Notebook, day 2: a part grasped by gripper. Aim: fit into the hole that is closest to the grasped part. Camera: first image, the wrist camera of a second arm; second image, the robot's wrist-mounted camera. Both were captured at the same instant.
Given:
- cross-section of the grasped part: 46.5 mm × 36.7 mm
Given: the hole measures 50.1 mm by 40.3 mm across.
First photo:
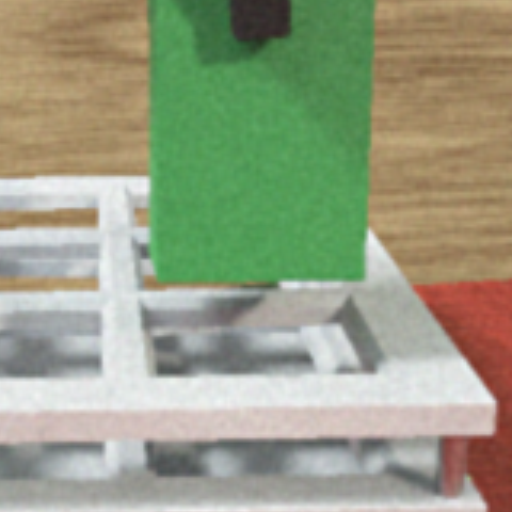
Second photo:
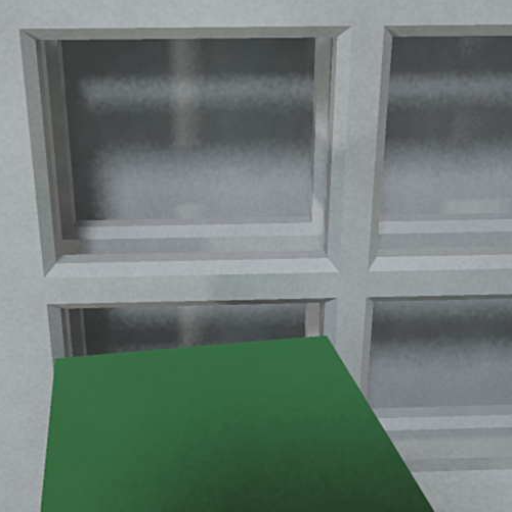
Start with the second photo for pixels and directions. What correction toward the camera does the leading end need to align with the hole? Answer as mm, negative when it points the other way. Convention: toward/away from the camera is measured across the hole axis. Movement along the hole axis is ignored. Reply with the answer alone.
-1.7
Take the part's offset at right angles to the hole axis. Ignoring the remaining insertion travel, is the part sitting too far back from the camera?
No.
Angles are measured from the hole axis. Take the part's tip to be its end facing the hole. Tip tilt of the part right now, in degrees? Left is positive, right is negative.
+8°
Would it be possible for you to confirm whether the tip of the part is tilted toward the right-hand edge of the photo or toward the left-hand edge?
It is tilted toward the left-hand edge.
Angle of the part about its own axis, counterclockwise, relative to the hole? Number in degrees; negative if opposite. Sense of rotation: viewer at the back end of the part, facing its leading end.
0
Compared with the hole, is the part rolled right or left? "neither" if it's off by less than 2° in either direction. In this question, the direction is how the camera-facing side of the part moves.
neither
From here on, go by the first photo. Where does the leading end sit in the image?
(249, 267)
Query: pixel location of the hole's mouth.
(256, 332)
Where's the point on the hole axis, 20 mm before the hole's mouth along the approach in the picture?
(259, 228)
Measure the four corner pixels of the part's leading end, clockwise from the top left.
(149, 255), (329, 253), (365, 281), (157, 283)
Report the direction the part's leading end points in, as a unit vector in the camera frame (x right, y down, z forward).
[0.01, 0.95, 0.30]
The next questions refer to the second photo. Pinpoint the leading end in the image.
(196, 435)
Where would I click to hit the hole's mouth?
(195, 402)
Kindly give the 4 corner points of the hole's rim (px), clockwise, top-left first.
(58, 313), (326, 307), (318, 481), (75, 488)
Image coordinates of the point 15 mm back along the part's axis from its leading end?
(208, 492)
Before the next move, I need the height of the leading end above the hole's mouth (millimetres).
12.7 mm
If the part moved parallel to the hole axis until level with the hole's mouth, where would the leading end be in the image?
(196, 394)
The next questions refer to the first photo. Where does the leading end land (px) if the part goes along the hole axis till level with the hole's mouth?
(248, 332)
